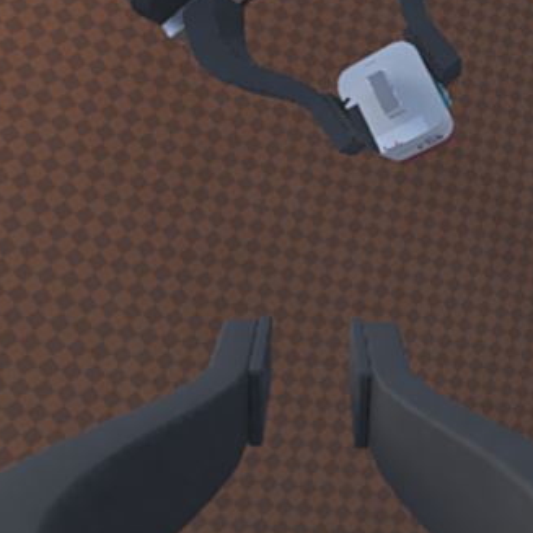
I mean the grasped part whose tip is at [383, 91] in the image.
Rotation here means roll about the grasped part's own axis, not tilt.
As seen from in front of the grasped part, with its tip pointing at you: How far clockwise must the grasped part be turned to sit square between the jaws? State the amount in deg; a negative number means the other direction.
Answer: -10.6
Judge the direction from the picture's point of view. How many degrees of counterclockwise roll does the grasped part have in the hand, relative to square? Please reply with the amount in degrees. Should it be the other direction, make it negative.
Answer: -10.6
